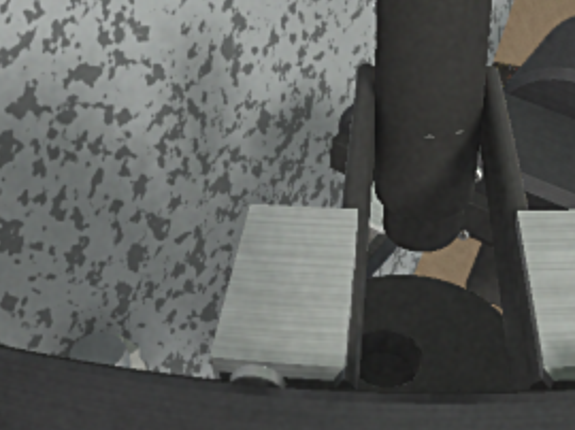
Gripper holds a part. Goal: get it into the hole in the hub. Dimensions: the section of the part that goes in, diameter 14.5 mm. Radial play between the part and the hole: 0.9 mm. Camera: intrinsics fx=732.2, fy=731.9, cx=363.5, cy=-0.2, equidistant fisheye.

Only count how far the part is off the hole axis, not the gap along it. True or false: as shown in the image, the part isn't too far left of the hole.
True
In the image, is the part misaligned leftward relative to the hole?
No
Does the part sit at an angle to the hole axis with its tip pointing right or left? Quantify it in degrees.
Right, 5°
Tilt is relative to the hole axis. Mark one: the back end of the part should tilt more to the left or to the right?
right
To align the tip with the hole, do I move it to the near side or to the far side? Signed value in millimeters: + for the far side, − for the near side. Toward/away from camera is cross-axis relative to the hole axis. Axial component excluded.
+1.1
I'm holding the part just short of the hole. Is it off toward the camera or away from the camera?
It's off toward the camera.
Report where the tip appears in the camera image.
(421, 227)
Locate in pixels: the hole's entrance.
(385, 357)
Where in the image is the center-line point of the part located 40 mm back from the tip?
(432, 35)
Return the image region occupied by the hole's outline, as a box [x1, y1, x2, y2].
[349, 329, 420, 386]
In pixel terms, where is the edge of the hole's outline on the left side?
(350, 351)
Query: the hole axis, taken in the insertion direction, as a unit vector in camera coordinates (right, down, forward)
[-0.07, 0.89, 0.46]
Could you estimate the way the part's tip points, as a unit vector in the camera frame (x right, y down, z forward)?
[0.00, 0.91, 0.41]
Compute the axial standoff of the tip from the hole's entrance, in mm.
45.3 mm
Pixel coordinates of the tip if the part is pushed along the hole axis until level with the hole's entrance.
(397, 363)
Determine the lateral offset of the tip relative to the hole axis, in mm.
3.0 mm
